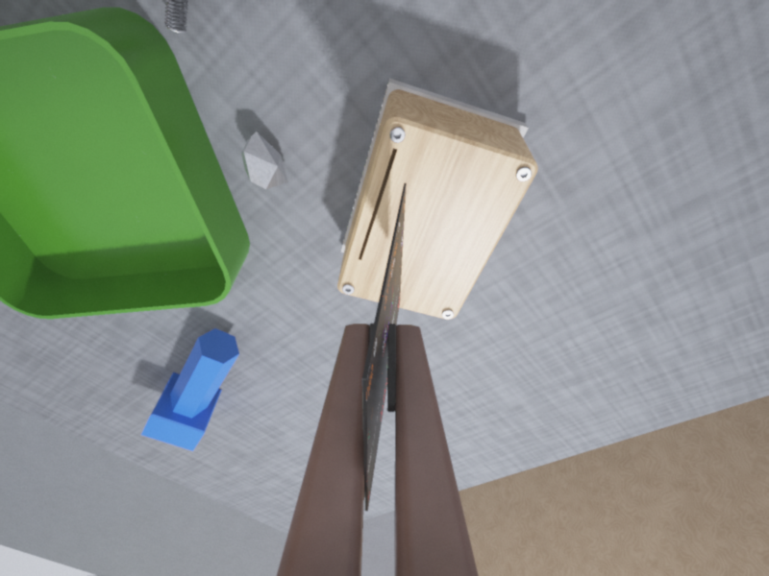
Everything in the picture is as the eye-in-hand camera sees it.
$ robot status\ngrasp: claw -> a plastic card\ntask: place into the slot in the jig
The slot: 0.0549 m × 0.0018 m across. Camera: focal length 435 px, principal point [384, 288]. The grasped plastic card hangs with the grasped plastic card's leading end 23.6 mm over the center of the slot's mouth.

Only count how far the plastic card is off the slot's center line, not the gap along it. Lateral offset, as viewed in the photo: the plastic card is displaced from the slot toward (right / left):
Right
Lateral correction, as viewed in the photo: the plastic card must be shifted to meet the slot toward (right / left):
Left
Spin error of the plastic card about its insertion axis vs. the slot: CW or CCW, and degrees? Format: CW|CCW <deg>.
CCW 15.5
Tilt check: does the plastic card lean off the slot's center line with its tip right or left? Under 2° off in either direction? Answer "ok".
Right
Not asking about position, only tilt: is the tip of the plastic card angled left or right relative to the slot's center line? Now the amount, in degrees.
4.8° right
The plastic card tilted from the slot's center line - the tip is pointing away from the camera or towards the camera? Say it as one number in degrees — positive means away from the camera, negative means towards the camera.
1.1
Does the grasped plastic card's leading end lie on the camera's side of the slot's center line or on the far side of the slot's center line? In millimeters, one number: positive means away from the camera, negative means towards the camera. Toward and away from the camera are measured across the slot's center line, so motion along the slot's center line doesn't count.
3
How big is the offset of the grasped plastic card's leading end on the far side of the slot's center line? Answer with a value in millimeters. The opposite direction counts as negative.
3
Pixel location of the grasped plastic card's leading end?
[401, 248]
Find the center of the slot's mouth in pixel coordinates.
[375, 209]
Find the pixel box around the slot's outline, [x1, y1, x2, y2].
[358, 149, 397, 259]
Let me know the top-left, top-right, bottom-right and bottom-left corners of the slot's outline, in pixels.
[392, 149], [397, 150], [361, 259], [358, 258]
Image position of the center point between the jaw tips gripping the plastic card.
[382, 328]
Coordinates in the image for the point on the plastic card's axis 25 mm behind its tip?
[394, 289]
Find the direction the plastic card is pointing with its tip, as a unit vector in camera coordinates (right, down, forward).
[0.13, -0.62, 0.78]
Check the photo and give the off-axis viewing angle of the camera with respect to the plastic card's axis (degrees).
33.6
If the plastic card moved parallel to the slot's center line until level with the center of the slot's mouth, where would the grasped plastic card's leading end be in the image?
[402, 216]
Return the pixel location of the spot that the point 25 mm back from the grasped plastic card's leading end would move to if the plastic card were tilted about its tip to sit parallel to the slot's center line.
[400, 291]
